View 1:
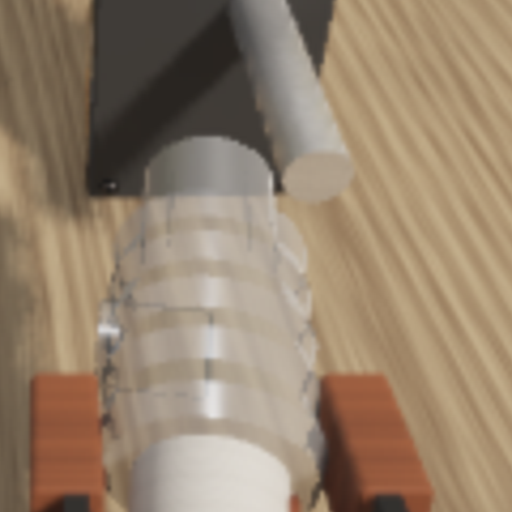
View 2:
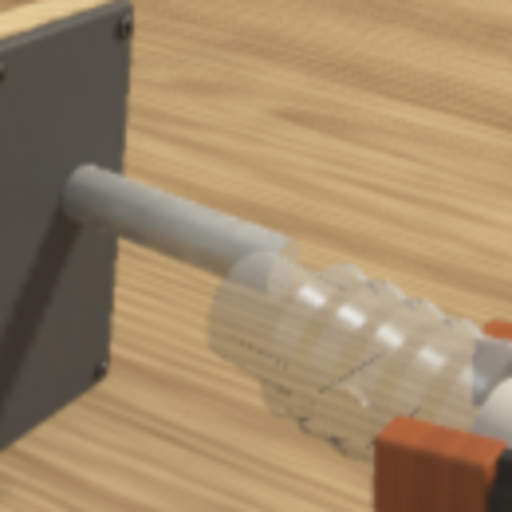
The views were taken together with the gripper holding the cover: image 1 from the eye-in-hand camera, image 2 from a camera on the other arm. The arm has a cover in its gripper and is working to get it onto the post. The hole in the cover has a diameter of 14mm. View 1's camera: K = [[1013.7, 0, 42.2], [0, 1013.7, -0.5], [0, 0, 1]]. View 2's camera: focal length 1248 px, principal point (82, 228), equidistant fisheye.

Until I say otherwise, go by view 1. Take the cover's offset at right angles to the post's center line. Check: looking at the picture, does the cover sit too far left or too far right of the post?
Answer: Too far left

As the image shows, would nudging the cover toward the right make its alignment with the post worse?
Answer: No

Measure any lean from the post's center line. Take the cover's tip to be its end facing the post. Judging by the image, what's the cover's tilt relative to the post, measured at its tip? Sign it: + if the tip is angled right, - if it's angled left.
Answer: 9°

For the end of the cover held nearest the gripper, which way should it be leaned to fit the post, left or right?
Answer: right

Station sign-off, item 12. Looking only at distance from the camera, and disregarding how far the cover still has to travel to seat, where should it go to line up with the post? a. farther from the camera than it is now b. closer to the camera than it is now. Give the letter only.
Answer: a
